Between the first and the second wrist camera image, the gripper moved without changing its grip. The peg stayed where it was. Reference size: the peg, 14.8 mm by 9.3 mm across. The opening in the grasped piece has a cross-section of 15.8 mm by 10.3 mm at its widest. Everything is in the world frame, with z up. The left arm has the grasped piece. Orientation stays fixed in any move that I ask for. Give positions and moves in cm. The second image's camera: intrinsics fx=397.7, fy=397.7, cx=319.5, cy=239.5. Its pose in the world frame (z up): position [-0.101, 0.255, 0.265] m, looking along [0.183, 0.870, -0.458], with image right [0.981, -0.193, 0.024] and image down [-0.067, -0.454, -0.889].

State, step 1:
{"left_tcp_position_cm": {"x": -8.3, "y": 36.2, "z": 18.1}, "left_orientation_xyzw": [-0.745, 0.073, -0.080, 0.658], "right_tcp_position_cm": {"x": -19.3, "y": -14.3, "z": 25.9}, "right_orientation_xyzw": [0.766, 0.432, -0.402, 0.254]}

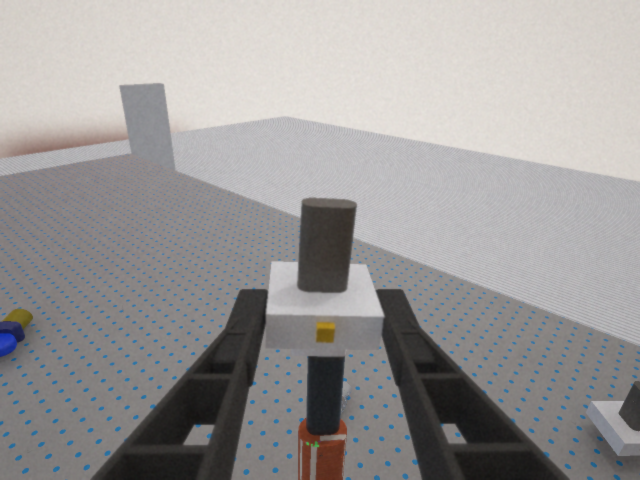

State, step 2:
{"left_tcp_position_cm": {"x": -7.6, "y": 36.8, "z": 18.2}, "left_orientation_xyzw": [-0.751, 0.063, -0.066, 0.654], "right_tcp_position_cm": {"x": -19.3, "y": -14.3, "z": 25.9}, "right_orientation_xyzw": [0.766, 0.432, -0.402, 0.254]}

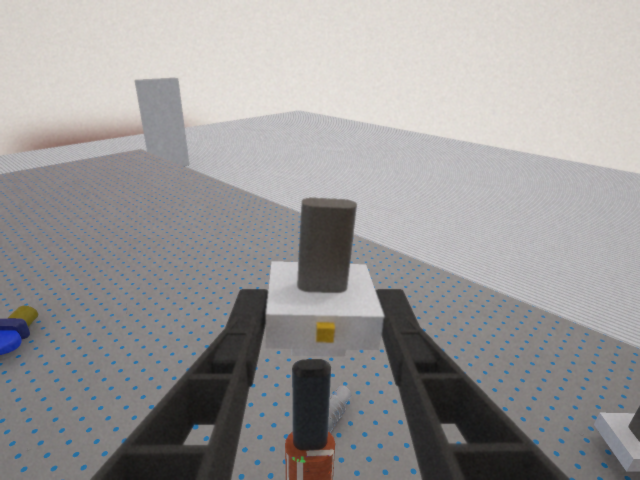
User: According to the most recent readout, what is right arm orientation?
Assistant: [0.766, 0.432, -0.402, 0.254]
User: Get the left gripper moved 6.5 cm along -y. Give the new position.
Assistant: {"x": -7.6, "y": 30.3, "z": 18.2}
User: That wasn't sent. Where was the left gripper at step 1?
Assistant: {"x": -8.3, "y": 36.2, "z": 18.1}
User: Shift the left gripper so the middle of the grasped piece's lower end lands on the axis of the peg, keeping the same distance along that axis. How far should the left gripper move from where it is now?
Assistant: {"x": -0.2, "y": 0.0, "z": 0.0}
